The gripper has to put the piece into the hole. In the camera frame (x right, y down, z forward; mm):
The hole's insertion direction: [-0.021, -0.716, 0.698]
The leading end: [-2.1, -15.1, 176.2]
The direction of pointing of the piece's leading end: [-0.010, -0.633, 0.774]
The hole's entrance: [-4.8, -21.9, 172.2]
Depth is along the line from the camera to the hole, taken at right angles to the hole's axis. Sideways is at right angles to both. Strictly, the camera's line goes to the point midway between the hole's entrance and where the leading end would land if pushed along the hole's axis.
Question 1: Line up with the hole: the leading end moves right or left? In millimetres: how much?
Left, 2.7 mm
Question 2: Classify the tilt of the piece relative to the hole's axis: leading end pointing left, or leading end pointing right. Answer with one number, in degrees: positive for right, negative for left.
1
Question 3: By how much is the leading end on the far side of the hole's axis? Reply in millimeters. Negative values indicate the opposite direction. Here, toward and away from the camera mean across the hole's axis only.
7.6
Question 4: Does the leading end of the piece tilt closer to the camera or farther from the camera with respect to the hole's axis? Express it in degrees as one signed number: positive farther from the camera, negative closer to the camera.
6
